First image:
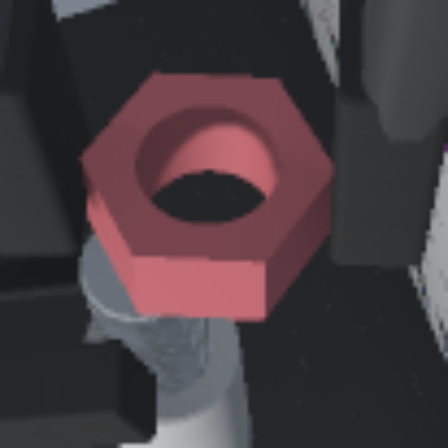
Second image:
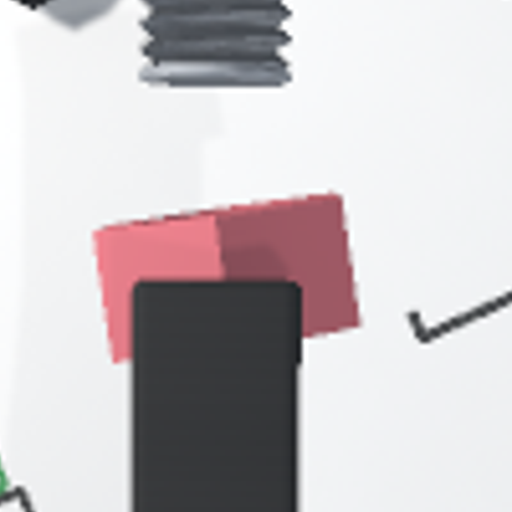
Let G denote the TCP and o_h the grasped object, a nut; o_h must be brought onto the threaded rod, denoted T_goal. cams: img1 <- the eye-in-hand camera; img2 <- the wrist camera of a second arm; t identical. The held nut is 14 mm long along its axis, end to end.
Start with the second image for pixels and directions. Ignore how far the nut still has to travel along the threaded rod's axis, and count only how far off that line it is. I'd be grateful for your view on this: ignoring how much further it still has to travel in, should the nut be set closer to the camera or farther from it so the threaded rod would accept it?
closer
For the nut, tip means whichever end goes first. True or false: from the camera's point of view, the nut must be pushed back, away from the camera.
False
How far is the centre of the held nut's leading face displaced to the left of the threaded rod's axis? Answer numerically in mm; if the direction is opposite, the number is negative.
-0.6
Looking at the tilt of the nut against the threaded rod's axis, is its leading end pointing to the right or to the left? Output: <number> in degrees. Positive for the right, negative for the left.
-9
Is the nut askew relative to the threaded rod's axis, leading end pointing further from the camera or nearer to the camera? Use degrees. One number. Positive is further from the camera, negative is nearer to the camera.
-2
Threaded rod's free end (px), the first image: [137, 264]
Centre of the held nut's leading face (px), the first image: [209, 226]
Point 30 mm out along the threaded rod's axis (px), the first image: [110, 166]
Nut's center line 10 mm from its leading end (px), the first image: [207, 181]
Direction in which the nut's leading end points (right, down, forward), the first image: [-0.08, 0.44, 0.89]
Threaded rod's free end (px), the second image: [214, 82]
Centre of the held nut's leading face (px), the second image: [218, 210]
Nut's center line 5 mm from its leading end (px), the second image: [225, 257]
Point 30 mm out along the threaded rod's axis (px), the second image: [210, 382]
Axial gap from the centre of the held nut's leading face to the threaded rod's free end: 12.8 mm
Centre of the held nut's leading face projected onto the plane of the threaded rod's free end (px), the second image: [220, 89]
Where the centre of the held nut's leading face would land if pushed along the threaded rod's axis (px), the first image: [214, 264]
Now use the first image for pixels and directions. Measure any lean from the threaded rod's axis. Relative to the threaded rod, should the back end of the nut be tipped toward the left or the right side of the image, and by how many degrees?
Toward the left side, 4 degrees
